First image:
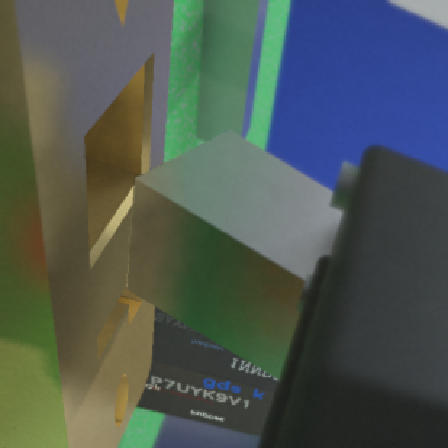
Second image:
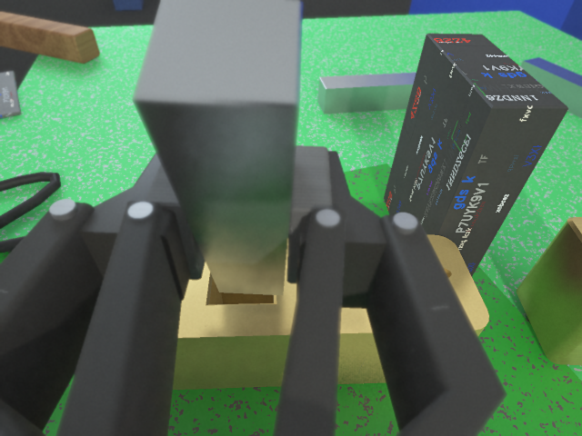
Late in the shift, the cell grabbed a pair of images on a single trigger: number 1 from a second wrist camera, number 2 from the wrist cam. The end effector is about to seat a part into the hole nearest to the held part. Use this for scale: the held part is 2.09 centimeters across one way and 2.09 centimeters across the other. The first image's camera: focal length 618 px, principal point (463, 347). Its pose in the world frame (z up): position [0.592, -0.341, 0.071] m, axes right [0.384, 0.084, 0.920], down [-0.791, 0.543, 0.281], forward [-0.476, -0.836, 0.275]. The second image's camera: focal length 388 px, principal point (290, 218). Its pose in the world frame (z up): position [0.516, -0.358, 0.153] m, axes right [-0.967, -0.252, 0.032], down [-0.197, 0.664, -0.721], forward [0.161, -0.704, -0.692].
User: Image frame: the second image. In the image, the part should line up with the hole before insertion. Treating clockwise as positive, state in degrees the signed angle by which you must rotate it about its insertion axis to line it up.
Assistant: -4°
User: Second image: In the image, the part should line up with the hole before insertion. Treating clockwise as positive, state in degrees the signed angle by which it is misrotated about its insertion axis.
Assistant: +4°
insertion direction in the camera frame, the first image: [-0.92, -0.28, -0.27]
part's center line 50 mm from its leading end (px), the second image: (244, 188)
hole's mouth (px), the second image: (242, 276)
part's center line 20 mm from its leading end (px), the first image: (288, 274)
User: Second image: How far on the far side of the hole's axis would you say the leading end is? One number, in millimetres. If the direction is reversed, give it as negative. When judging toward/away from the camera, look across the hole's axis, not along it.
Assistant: -1.7
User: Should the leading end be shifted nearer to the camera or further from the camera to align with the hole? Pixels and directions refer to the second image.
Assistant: further
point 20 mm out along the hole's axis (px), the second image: (239, 238)
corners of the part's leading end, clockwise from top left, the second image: (227, 236), (284, 238), (281, 294), (221, 291)
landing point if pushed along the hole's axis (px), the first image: (118, 188)
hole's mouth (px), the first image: (122, 160)
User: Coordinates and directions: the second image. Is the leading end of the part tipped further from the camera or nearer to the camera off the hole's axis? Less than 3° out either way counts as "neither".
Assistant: further
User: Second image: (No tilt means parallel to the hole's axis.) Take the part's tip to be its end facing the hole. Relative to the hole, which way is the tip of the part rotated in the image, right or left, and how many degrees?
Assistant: Right, 2 degrees
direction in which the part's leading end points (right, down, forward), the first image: [-0.86, -0.51, -0.03]
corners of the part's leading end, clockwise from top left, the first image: (134, 178), (226, 131), (208, 229), (126, 284)
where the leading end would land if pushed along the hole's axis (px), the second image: (254, 279)
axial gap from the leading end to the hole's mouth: 8.4 mm
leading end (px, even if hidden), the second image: (253, 264)
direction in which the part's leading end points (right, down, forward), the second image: [-0.04, 0.45, 0.89]
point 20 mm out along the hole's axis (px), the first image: (259, 207)
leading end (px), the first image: (176, 207)
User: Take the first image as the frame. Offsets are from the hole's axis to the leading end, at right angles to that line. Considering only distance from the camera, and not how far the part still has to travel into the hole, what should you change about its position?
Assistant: Move it closer to the camera
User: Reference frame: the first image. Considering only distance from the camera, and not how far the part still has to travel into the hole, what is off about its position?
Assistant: It is too far from the camera
